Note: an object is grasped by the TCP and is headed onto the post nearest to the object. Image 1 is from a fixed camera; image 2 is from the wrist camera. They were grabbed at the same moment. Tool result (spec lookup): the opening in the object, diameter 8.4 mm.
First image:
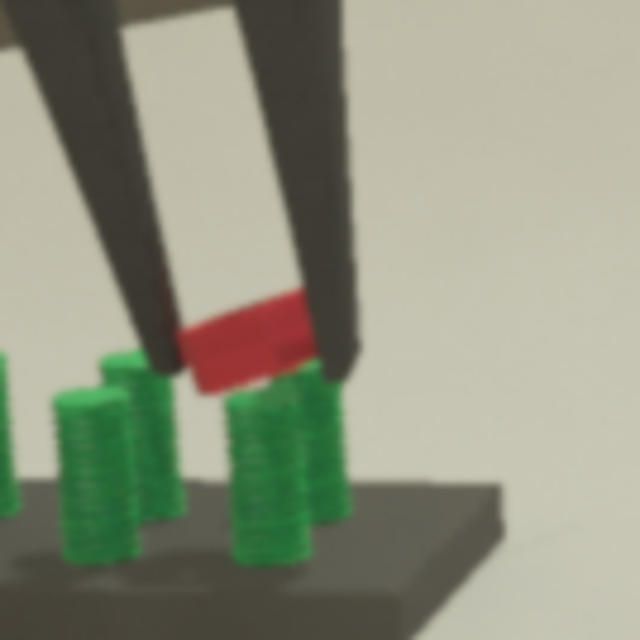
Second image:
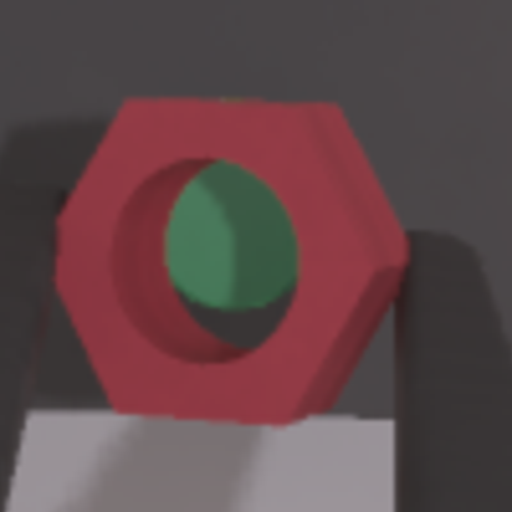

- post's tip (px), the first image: (260, 396)
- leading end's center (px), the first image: (266, 375)
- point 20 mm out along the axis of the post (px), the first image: (245, 194)
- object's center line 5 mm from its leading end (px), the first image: (248, 326)
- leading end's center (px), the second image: (255, 250)
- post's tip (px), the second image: (233, 222)
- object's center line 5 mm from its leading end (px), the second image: (218, 257)
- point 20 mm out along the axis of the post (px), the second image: (224, 297)
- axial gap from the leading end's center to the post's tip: 2.3 mm
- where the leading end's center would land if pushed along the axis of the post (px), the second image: (256, 242)
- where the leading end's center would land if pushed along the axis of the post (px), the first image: (268, 398)
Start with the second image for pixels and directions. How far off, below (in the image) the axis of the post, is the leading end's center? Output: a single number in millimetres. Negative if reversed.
0.9
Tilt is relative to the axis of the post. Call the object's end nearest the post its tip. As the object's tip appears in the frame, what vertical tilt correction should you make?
Tip tilted up
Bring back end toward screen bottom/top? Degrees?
Toward screen bottom, 5°
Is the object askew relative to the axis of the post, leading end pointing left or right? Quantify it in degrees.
right, 18°
